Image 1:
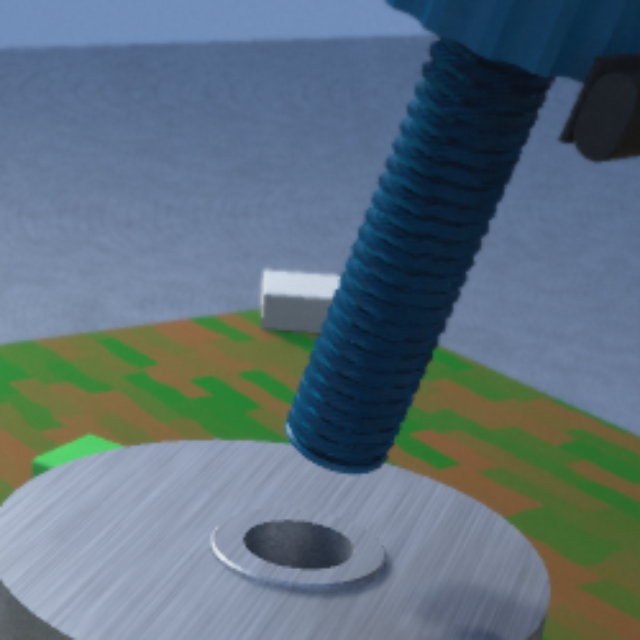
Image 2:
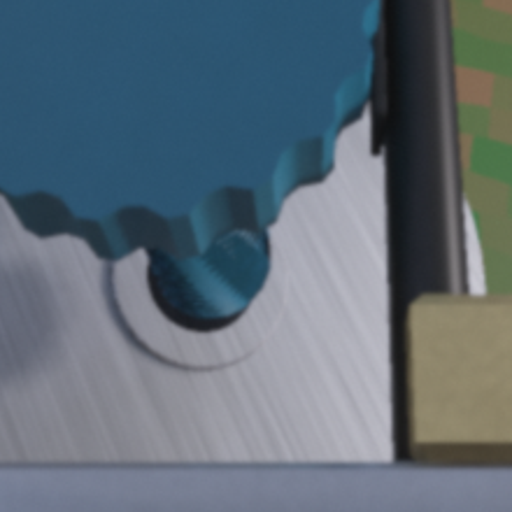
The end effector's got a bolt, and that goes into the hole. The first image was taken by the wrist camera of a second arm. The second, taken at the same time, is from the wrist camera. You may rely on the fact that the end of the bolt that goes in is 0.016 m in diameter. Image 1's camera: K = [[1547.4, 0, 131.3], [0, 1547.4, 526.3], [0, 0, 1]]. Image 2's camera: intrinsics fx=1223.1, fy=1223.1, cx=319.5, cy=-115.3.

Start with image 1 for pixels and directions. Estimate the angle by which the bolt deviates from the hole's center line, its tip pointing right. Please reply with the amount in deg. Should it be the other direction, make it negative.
-13
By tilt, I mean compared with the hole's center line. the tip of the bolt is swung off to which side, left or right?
left
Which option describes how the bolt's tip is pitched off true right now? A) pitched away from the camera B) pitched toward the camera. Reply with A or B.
A
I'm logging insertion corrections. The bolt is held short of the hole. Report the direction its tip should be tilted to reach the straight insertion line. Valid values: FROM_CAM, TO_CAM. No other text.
TO_CAM
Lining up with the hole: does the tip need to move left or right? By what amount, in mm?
Left, 3 mm
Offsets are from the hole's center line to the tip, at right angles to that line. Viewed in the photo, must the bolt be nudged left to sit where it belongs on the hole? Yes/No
Yes
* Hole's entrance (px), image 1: (298, 544)
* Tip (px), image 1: (334, 442)
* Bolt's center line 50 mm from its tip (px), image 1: (464, 130)
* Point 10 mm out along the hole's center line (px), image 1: (305, 483)
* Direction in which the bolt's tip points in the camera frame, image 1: [-0.24, 0.75, 0.62]
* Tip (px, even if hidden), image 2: (213, 260)
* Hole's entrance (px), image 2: (202, 274)
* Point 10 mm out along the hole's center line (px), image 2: (218, 254)
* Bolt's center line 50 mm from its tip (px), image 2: (176, 114)
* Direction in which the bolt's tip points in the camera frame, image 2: [0.00, 0.55, 0.84]
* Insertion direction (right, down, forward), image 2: [-0.30, 0.52, 0.80]
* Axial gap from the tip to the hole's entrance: 17 mm
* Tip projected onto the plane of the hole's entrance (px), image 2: (186, 292)
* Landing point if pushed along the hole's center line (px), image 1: (322, 545)
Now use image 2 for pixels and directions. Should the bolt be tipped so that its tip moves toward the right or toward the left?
Its tip should move toward the left.
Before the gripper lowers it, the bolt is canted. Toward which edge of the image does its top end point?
Left
